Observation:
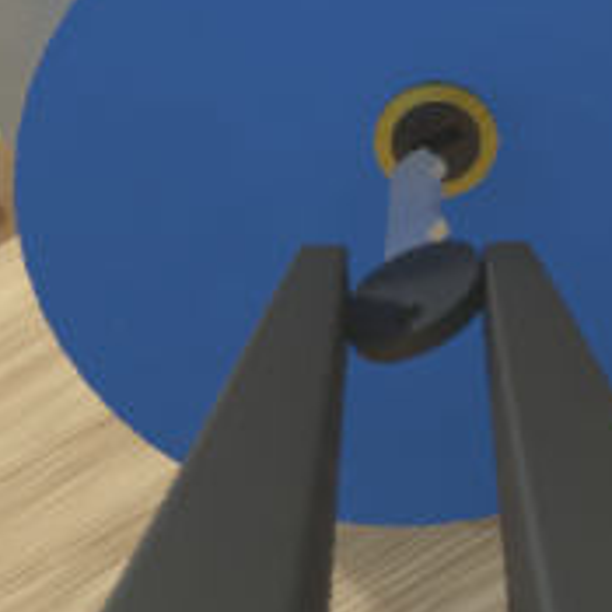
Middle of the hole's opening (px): [436, 142]
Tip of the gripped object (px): [421, 156]
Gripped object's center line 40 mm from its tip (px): [415, 301]
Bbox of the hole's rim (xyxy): [407, 123, 465, 161]
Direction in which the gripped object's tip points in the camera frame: [0.00, -0.47, 0.88]
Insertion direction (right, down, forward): [-0.01, -0.43, 0.90]
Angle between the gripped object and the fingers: 2 degrees
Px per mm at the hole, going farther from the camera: 5.7
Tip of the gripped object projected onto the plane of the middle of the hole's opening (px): [421, 141]
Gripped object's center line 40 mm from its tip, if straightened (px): [419, 291]

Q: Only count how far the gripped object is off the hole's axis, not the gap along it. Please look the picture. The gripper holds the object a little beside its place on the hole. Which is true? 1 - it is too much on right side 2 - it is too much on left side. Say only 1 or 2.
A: 2

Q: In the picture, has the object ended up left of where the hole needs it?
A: Yes

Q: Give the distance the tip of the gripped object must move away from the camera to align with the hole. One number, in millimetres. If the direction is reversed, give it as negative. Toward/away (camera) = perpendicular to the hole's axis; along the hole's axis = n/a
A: 0.2

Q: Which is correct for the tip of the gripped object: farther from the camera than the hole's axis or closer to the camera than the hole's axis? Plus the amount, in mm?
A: Closer, 0.2 mm

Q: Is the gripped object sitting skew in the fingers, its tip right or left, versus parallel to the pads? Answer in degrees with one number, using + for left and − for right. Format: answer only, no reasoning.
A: -2

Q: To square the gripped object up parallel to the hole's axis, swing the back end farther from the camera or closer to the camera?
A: Closer

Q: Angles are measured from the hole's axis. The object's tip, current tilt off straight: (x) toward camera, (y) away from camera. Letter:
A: x

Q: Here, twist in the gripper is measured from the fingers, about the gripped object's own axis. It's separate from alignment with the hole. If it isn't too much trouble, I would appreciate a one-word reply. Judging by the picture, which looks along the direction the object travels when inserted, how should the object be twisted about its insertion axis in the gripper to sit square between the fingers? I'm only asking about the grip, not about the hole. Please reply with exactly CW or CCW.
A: CW

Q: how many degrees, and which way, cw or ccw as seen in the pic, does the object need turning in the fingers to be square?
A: 26° cw
